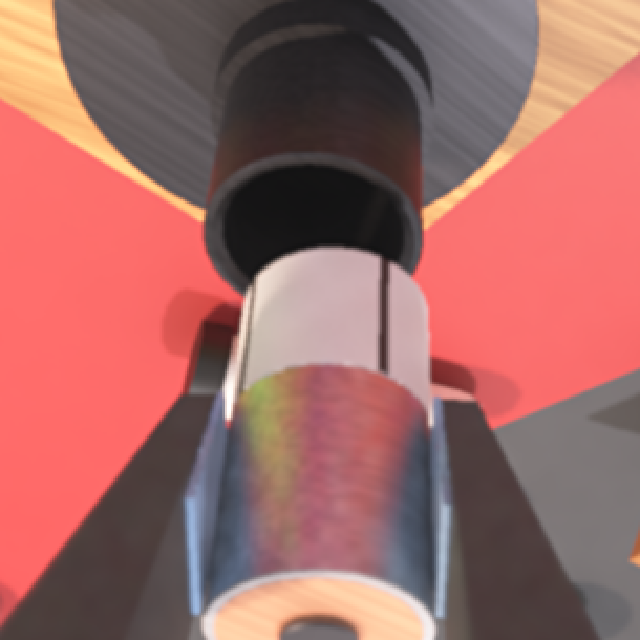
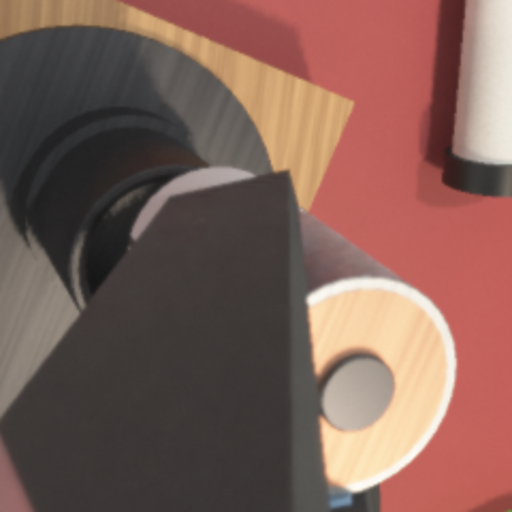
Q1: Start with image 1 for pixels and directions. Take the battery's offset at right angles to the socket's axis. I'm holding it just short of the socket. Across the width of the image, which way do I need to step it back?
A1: To the left.

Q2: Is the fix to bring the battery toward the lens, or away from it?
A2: Toward the lens, 4.5 mm.
